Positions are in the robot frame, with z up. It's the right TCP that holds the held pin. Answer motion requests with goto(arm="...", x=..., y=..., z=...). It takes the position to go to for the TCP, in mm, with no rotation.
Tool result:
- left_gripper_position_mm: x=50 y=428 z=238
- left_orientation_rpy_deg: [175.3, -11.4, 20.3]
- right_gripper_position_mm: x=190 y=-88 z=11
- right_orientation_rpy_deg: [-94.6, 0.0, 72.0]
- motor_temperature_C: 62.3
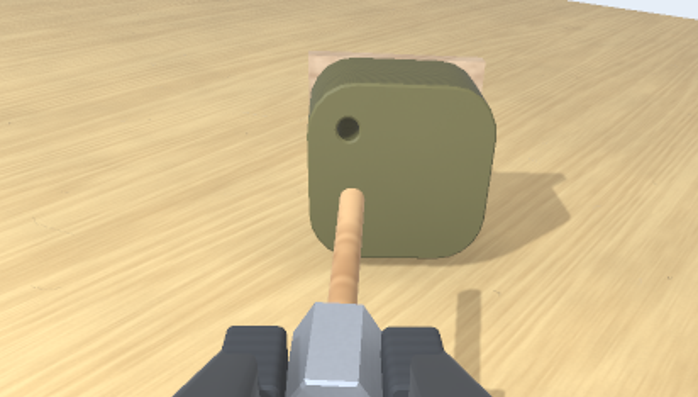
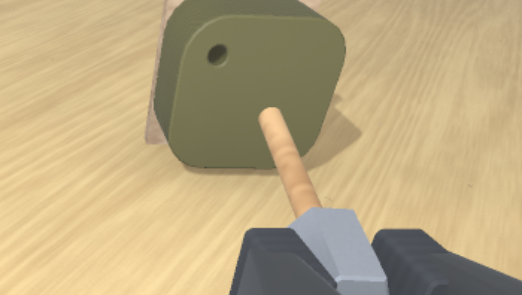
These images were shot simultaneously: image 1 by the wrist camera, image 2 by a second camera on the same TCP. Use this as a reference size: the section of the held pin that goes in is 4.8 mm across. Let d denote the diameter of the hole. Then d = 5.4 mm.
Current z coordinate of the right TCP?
11 mm
